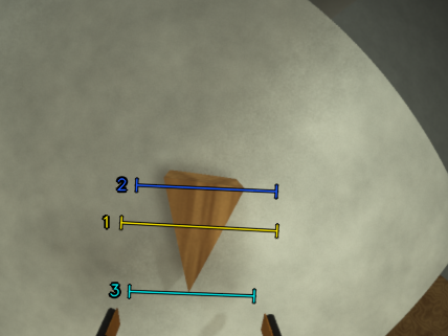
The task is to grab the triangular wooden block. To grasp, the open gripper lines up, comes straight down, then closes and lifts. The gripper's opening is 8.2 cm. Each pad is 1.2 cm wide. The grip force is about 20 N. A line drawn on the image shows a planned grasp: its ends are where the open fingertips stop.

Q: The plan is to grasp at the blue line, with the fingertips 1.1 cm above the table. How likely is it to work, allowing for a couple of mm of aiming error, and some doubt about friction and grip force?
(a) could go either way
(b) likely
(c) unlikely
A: b
